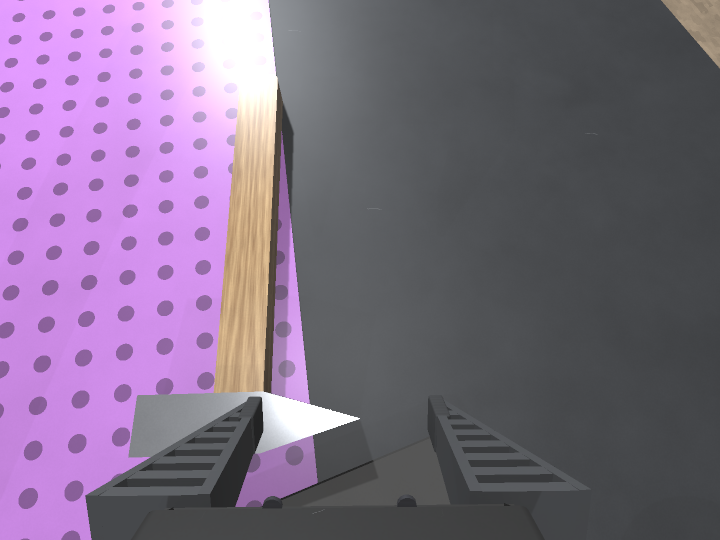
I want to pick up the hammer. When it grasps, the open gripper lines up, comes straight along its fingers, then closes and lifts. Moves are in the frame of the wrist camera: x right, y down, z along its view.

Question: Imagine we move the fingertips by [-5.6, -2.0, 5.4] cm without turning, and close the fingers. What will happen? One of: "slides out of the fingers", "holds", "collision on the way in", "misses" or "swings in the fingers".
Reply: holds

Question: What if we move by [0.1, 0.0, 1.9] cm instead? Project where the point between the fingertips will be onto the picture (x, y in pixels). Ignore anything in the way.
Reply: [348, 398]

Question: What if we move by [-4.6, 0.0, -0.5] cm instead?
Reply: [229, 417]

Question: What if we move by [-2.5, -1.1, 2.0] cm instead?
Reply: [293, 373]

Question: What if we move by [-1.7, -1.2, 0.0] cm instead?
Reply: [305, 384]

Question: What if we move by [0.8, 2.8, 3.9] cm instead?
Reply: [363, 441]

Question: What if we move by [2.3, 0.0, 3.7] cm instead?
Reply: [393, 387]

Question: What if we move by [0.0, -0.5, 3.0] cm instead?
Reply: [347, 381]
